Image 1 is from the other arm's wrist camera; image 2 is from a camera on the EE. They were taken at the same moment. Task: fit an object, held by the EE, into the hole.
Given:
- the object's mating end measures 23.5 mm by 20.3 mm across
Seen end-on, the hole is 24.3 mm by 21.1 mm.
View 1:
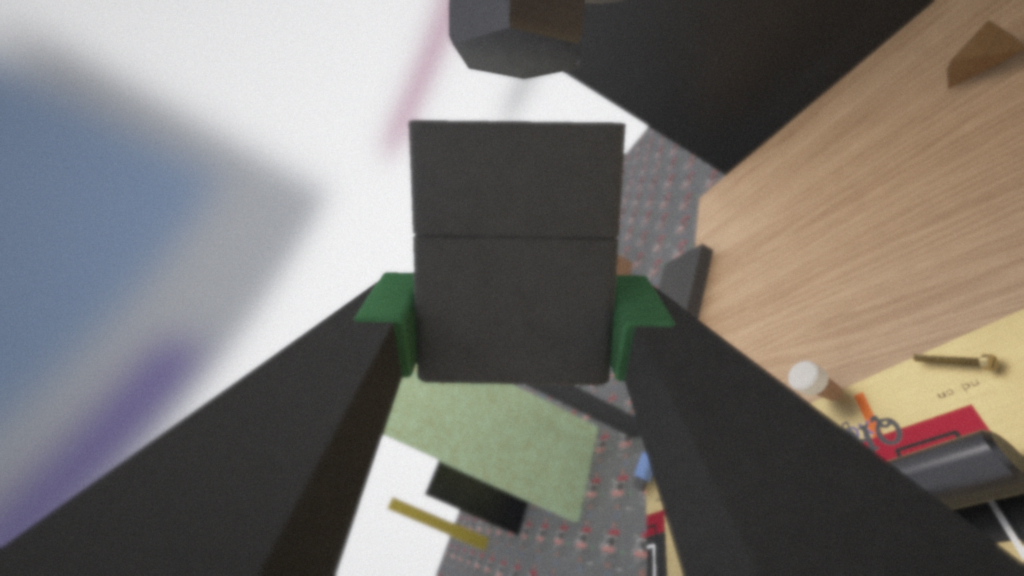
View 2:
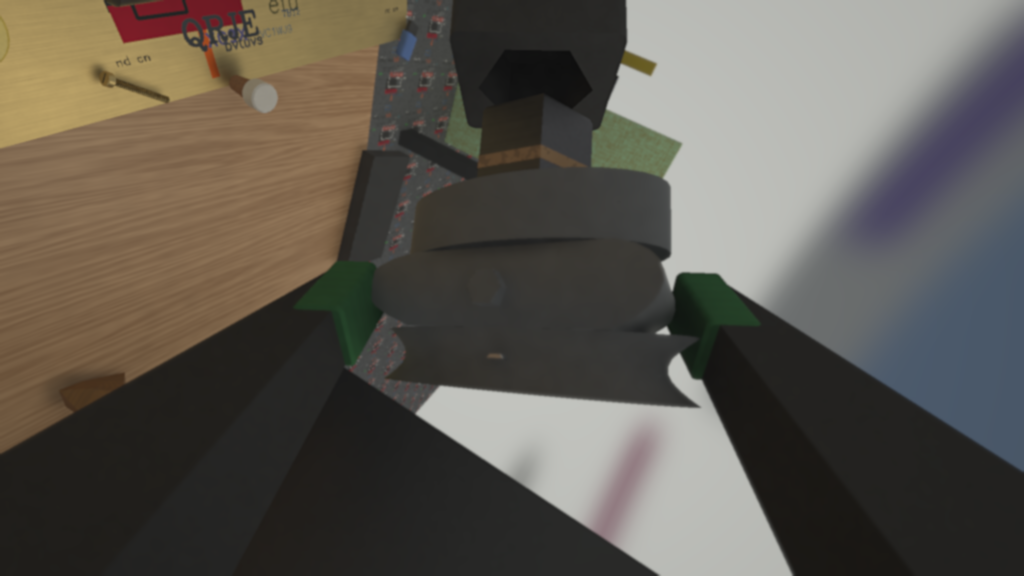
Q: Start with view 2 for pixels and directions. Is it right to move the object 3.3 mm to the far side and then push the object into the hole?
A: No. Turn the object 23° clockwise, as seen from its rear end. Then make that move, and guide it straight in.
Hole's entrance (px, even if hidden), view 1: (516, 137)
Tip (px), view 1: (518, 57)
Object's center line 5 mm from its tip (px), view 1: (519, 24)
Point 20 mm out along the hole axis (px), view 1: (518, 12)
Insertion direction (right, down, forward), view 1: [-0.01, 0.98, 0.20]
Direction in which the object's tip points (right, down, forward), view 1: [-0.04, 0.98, 0.19]
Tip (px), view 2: (534, 130)
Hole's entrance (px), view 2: (535, 89)
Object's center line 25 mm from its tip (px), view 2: (526, 251)
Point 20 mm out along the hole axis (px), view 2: (532, 175)
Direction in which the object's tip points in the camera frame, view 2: [0.07, -0.98, 0.20]
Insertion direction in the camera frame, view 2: [0.04, -0.98, 0.21]
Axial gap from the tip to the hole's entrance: 11.9 mm
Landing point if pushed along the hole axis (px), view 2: (535, 78)
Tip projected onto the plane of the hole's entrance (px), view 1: (516, 134)
